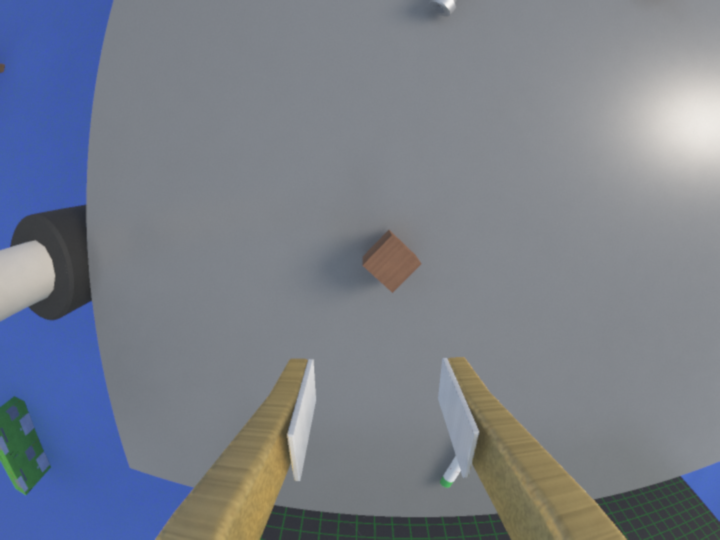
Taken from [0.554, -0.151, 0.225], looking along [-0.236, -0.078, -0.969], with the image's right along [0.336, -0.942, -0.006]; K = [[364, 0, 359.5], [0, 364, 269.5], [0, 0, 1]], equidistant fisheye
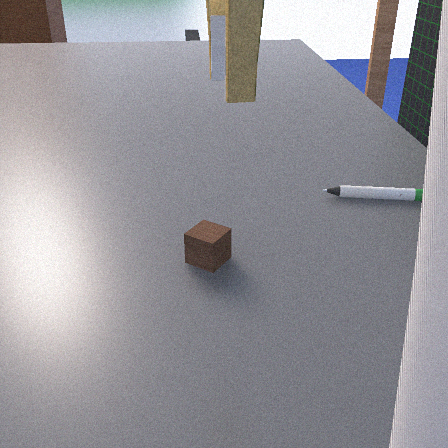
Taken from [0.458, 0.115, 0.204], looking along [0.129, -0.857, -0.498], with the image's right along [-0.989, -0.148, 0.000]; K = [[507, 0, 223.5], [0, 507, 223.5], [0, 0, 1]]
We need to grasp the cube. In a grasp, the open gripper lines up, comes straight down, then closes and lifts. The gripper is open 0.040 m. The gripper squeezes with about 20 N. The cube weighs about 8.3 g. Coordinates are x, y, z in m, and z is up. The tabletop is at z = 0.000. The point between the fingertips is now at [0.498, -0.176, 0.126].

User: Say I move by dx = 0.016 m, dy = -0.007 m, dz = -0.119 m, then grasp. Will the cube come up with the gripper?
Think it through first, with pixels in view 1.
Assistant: Open fingertips: [357, 258] and [422, 258]
Their height above the table: 0.007 m
Way in: clear.
The fingers overlap it by 0.017 m from their tips.
Width at the pads: 0.033 m
Once gripped, the pads press on it head-on.
Weight: about 8.3 g
Center of mass: [390, 260], 0.000 m horizontally from the middle of where it's gripped
The pads can hold that.
Answer: Yes.

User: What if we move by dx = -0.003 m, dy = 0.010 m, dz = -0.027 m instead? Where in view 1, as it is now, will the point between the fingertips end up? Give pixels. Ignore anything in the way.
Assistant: [347, 340]

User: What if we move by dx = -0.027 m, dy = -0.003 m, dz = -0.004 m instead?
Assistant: [358, 435]

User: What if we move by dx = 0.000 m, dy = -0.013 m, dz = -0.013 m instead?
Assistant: [411, 372]

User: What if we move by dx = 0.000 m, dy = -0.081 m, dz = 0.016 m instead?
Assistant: [586, 451]
